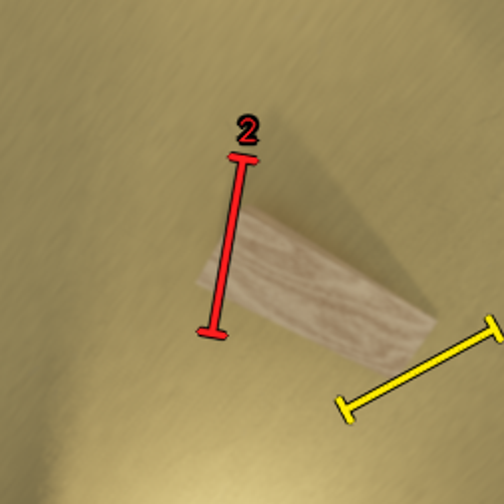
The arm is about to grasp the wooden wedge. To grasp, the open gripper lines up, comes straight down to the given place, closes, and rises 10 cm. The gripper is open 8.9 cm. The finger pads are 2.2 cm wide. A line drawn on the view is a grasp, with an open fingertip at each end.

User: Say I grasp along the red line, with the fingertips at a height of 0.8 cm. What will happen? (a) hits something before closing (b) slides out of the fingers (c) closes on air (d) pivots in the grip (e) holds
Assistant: e
